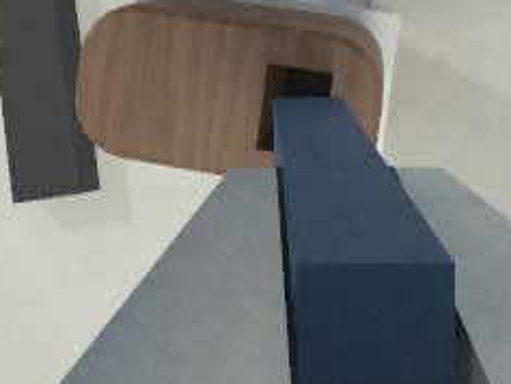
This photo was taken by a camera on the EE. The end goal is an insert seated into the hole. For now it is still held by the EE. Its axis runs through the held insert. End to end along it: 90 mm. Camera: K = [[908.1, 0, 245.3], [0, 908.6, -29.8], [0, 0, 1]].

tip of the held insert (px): [307, 143]
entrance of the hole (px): [294, 111]
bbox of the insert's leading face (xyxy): [273, 97, 342, 189]
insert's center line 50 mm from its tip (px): [331, 222]
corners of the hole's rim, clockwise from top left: [267, 62], [333, 73], [321, 160], [255, 149]
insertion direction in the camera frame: [0.15, -0.02, 0.99]
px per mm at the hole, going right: 5.4
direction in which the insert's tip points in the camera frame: [0.01, 0.00, 1.00]
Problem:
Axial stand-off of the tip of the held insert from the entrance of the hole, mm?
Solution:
Unclear when looking along the axis: about 7 to 25 mm. A look from the side would settle it.
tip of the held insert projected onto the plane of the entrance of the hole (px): [312, 132]
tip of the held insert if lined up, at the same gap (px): [288, 121]
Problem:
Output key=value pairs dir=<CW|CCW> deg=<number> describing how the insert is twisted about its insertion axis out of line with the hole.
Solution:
dir=CCW deg=8
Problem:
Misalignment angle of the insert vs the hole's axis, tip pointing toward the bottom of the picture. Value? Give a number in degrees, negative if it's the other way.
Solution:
1
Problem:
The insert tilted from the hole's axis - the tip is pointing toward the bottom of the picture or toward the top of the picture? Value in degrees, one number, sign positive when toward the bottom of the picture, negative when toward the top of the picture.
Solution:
1
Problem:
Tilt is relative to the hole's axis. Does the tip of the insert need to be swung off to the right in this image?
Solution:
Yes.
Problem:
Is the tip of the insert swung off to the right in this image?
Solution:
No.
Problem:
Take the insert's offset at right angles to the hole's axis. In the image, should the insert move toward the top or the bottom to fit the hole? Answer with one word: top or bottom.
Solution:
top
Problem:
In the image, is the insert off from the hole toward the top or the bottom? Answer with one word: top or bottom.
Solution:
bottom
